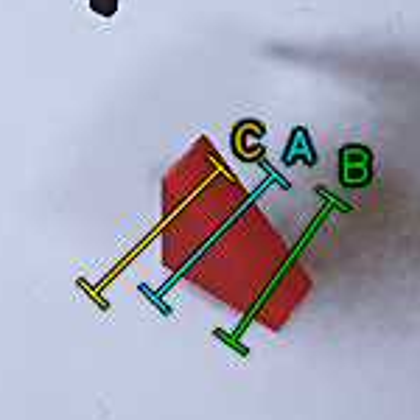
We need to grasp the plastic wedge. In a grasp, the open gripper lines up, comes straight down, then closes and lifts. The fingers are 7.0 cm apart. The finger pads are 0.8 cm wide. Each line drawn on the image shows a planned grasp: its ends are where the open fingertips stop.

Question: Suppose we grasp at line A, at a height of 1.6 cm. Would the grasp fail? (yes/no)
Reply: no
